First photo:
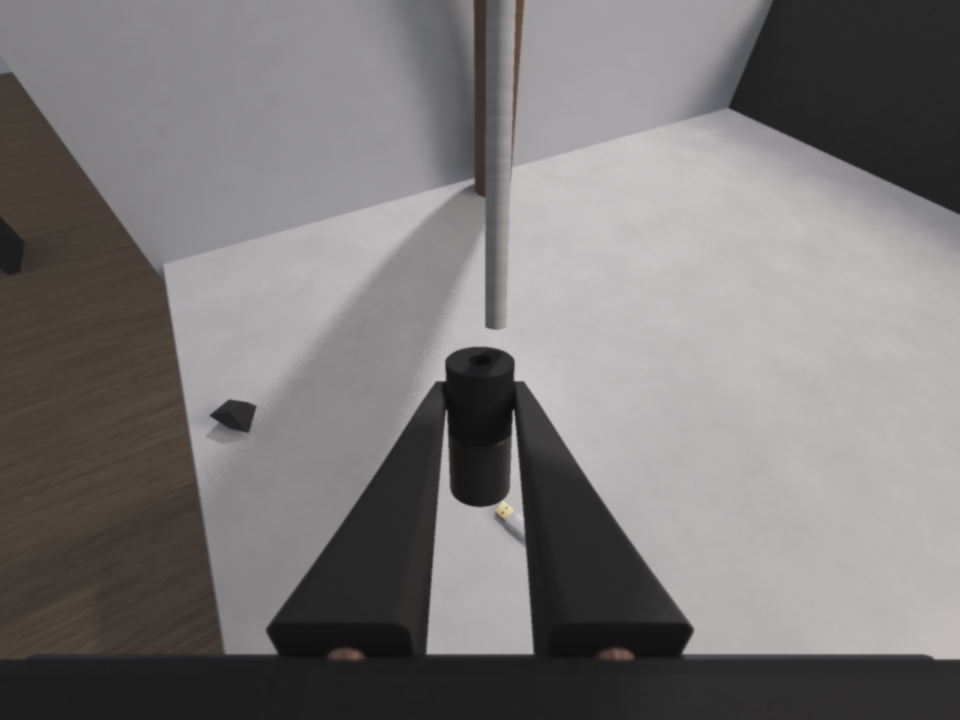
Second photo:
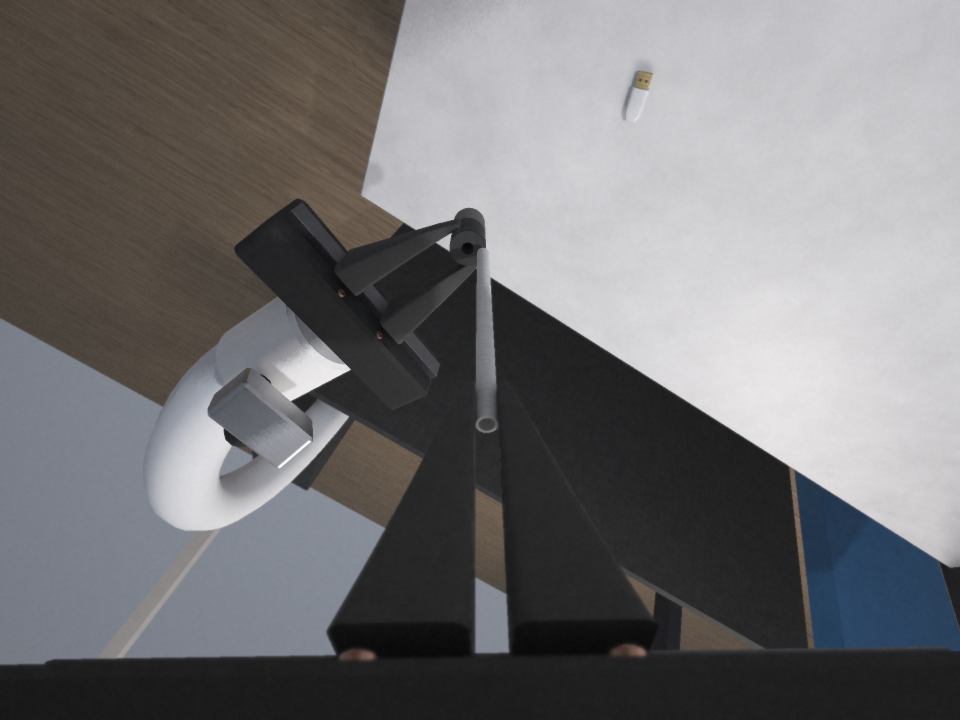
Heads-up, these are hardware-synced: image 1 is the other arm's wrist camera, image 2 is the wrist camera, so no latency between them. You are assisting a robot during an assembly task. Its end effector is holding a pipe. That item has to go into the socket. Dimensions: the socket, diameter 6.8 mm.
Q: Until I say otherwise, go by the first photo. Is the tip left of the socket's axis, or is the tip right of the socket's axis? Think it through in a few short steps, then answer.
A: Tip at (495, 325), socket at (480, 360)
Gap along the axis ≈ 7.7 mm
Pushed straight in, it lands at (495, 350)
Its miss has a component of 15.1 px right
Scale that way ≈ 3.46 px/mm
Offset = 15.1 / 3.46 = 4.4 mm
So: Right
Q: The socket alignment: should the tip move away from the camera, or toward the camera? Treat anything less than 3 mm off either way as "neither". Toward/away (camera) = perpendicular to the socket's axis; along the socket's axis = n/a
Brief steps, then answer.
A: The first photo: tip at (495, 325), socket at (480, 360)
The second photo: tip at (482, 253), socket at (467, 248)
Let g be the gap along the axis, d the offset away from the first photo's camera, and s the offset to the right in the first photo
s ≈ 4.4 mm
In the first photo it looks 9.9 mm out along the axis: 0.9 g + 0.43 d - 0.01 s = 9.9
In the second photo it looks 8.1 mm across the axis (right is positive): 0.8 d + 0.59 s = 8.1
Solving: g = 7.8 mm, d = 6.9 mm
So: Toward
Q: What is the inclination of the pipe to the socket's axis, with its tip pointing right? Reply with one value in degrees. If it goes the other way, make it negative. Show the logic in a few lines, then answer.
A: Tip at (495, 325)
50 mm back along its center line: (498, 129)
If it were straight, that would be at (498, 129)
The difference has a component of 0.0 px right
At about 4.2 px/mm, that's 0.0 / 4.2 = 0.0 mm
Its back end leans asin(0.0 / 50) = 0° that way
So: 0
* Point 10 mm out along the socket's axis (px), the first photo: (480, 326)
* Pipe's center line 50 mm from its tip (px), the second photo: (483, 294)
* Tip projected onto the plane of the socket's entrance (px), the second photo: (482, 248)
